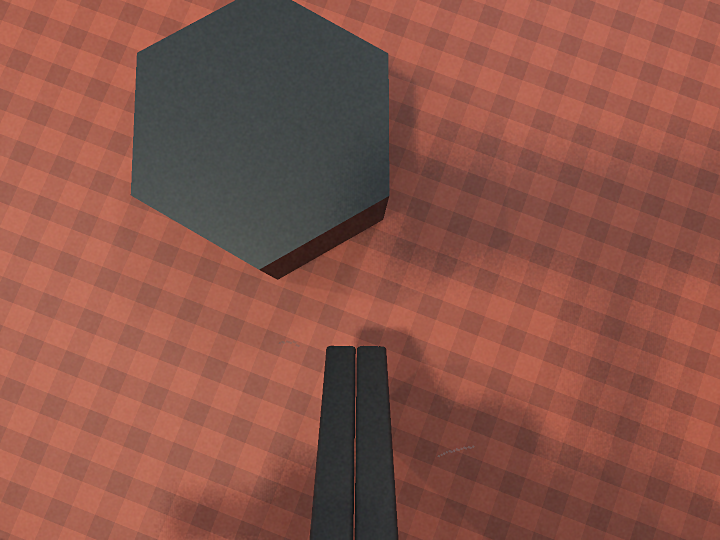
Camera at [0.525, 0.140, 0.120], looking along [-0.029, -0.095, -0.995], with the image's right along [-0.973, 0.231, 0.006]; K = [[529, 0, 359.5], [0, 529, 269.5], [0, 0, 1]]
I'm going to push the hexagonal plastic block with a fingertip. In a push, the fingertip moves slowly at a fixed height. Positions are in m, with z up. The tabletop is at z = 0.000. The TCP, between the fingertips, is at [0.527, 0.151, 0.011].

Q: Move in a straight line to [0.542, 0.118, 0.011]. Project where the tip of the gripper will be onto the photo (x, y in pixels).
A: [251, 238]

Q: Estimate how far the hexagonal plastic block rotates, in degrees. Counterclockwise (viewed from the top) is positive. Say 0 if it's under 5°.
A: -20

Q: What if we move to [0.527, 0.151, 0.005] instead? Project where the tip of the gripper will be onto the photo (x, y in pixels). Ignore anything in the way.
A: [355, 378]

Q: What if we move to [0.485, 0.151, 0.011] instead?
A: [558, 332]

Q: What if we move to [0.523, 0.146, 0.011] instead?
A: [373, 353]
